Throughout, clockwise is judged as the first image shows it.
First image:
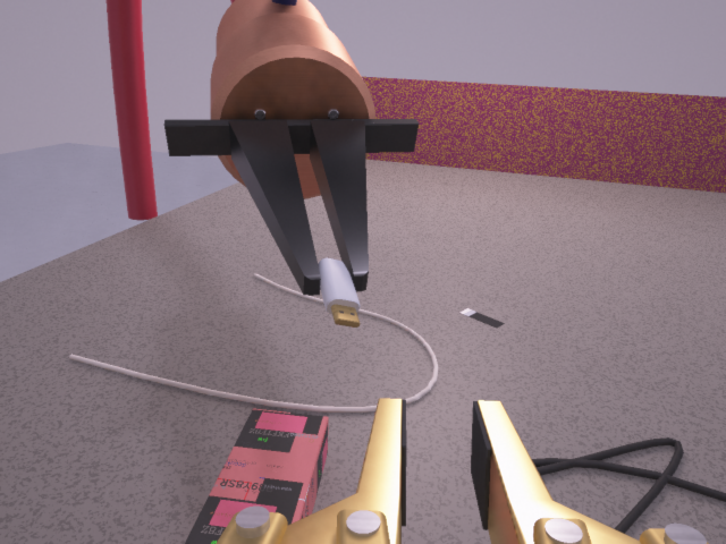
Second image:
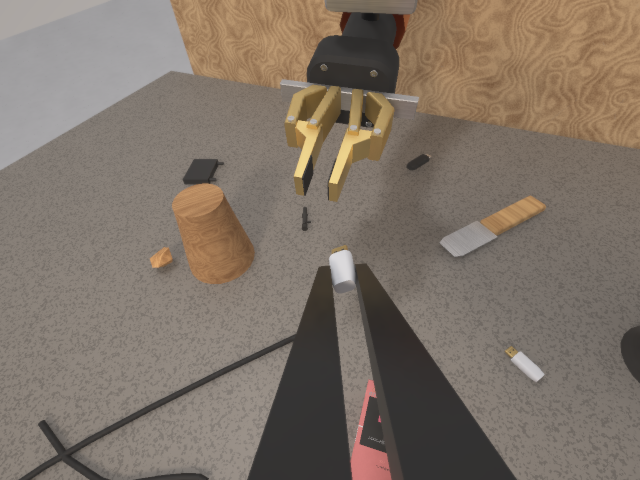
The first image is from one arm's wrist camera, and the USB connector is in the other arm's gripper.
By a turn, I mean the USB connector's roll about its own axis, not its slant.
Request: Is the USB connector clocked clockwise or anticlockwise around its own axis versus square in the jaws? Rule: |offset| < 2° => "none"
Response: clockwise
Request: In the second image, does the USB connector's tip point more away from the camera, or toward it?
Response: away
